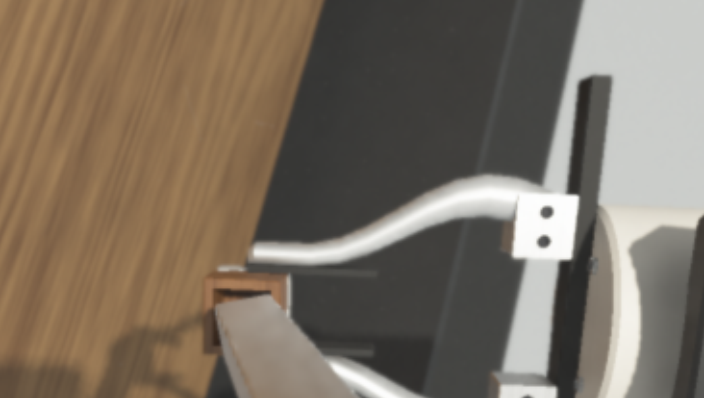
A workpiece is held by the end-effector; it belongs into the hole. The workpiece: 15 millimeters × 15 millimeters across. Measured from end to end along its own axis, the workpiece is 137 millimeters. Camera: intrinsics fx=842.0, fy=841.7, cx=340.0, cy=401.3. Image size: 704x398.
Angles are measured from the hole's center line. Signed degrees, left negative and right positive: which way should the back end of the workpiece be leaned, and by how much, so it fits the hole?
-13°
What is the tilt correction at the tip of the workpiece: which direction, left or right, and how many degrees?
Right, 13°
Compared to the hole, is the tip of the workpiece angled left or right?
Left.
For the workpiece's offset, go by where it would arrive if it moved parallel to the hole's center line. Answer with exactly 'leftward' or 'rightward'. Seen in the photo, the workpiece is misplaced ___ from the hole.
rightward
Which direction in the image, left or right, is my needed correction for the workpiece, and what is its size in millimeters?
Left, 2.9 mm
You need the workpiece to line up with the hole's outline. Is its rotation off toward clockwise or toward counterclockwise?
It's off toward counterclockwise.
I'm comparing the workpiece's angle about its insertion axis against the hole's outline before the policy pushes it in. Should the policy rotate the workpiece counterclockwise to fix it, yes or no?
No.
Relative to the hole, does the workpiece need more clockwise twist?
Yes.
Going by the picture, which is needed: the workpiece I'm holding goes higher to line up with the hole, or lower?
higher
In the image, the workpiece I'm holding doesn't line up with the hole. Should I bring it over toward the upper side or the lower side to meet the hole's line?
upper
